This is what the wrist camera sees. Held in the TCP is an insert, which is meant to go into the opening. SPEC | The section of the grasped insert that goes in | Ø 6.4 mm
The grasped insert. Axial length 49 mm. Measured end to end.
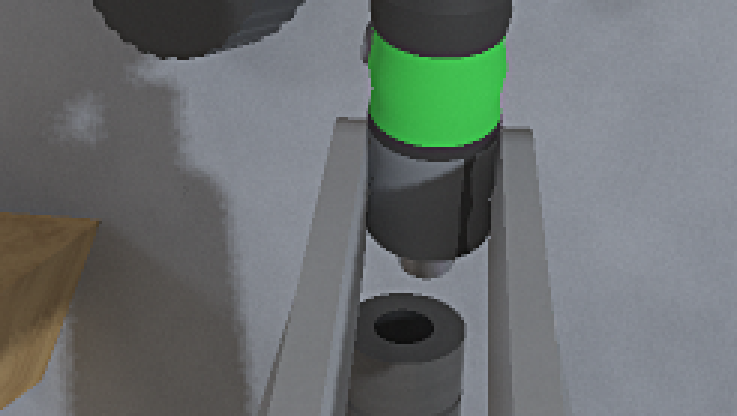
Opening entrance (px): x=404, y=326
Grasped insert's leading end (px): x=426, y=259
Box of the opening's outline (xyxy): [374, 310, 434, 344]
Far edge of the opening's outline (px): x=405, y=310
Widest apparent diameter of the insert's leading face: 58 px
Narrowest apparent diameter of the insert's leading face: 40 px
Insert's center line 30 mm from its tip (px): x=440, y=28
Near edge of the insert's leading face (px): x=425, y=280
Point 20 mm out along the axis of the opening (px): x=412, y=167
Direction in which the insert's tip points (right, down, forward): [-0.05, 0.88, 0.48]
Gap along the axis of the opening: 10 mm
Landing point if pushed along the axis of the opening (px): x=422, y=341

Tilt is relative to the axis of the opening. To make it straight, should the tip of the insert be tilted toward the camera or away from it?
The tip should be tilted 13° toward the camera.

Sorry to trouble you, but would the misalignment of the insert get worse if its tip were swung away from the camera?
Yes

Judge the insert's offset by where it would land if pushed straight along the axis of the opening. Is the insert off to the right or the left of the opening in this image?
The right

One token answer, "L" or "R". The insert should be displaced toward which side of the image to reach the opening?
L

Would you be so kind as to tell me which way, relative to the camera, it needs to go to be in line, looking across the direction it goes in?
Away from the camera
